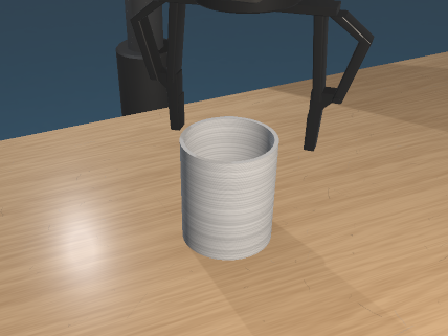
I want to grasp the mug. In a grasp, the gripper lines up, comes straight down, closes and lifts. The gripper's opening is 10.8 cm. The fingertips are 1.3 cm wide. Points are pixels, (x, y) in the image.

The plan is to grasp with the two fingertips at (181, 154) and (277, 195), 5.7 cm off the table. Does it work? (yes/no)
yes
